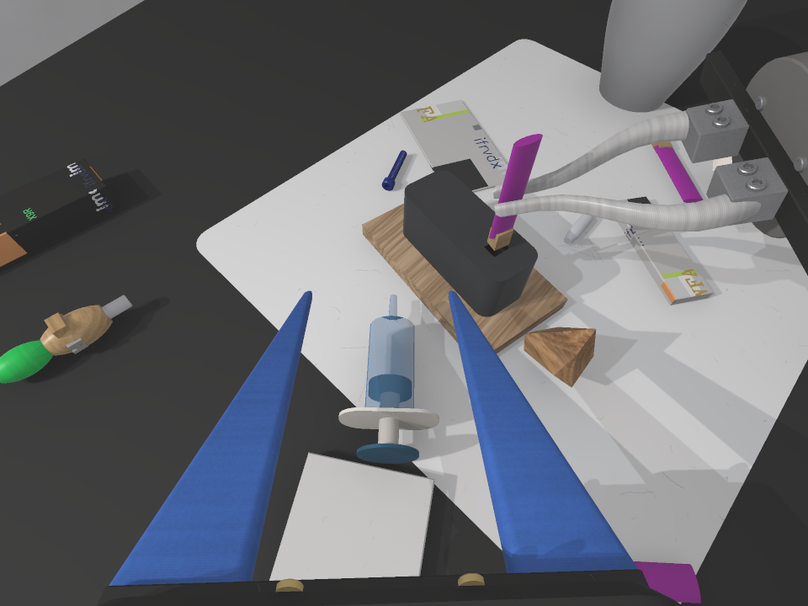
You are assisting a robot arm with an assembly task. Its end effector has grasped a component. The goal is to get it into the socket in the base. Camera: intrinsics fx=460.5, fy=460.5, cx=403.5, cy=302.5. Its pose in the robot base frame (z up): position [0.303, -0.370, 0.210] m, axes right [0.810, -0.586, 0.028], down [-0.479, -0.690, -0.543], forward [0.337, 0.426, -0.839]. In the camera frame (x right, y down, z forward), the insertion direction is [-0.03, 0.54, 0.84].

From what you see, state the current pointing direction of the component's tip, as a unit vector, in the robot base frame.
[0.03, 0.01, -1.00]
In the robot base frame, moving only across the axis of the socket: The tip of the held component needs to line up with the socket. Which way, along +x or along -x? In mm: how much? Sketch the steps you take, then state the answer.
Move right ≈ 0.0 mm, along [0.57, -0.82, 0.00]
Move to the far side ≈ -1.5 mm, along [0.82, 0.57, 0.00]
x: 0.0 × 0.57 + -1.5 × 0.82 = -1.2 mm
Final answer: -x, 1.2 mm
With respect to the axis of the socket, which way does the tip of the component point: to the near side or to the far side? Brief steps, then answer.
If it were straight, the component would be seen about 42° from end-on
It's seen about 40° from end-on
Its back end leans 42 - 40 = 2° to the near side, so its tip points to the far side
Final answer: Far side
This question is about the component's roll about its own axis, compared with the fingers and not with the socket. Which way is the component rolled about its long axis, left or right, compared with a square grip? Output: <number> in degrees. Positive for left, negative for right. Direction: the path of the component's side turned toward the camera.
-30
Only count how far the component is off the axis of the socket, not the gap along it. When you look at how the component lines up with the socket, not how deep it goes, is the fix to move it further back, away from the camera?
No
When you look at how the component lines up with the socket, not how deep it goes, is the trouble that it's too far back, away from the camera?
Yes
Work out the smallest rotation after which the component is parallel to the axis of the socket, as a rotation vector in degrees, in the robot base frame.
[-1, 2, 0]
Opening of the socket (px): (496, 247)
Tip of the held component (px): (497, 243)
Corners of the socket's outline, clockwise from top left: (484, 247), (498, 238), (509, 248), (494, 257)
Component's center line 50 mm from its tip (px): (521, 161)
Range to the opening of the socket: 22.7 cm
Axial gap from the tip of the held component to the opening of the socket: 1.3 mm
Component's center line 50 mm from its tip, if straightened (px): (523, 159)
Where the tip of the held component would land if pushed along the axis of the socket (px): (497, 245)
